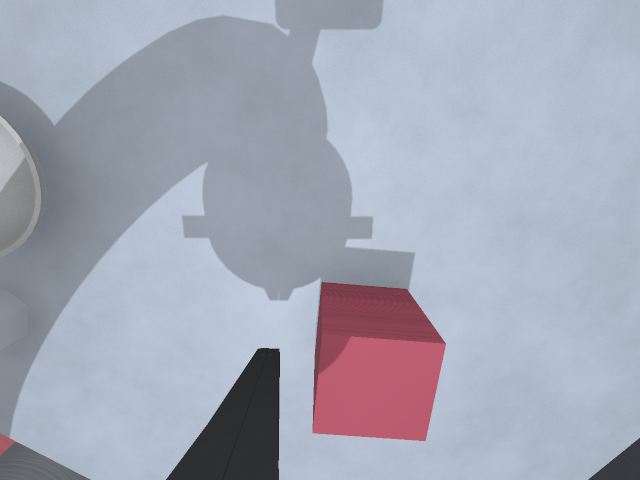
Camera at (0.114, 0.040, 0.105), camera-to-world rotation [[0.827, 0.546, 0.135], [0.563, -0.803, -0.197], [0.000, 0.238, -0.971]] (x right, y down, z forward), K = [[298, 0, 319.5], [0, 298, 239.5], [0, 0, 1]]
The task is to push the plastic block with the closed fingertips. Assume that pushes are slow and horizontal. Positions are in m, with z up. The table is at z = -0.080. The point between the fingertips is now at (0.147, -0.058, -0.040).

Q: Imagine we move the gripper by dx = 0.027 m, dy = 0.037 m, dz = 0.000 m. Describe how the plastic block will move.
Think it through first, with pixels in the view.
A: The push goes from (269, 352) to (348, 327).
In the view, it goes mostly right.
The center of mass is at (366, 350). Projected to the push's height, it's at (368, 359).
The push's line passes above the center of mass.
Pushing right, above the center of mass, turns it clockwise.
Answer: It slides, and turns clockwise by about 25° (seen from above).

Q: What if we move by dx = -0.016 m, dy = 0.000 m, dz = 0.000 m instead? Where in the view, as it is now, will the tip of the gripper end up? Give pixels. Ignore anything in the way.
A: (244, 337)

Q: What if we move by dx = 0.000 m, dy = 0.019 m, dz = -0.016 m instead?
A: (291, 312)

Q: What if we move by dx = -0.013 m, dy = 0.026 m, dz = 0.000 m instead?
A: (273, 304)
